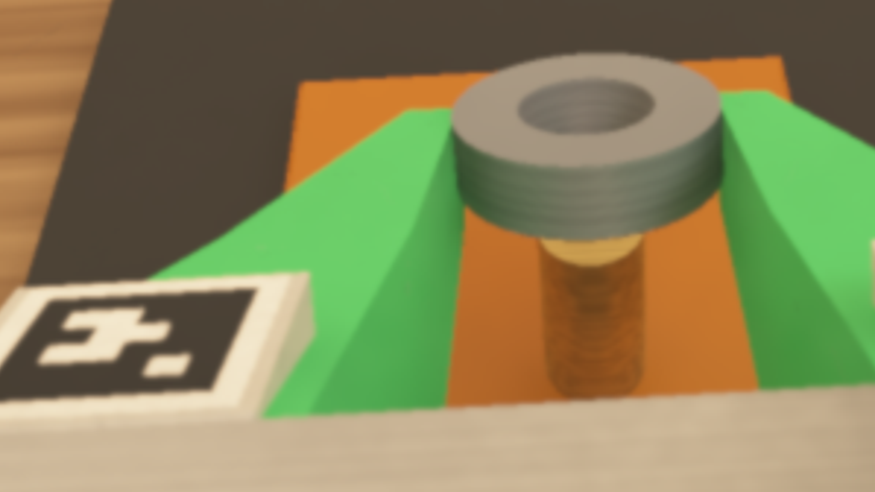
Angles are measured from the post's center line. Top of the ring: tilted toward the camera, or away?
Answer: Away

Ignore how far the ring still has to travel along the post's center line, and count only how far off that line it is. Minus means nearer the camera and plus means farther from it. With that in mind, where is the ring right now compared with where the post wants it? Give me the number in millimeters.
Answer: -11.5 mm

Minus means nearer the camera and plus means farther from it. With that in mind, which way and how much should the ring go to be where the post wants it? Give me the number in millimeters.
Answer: +11.5 mm

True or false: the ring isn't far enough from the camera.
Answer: True
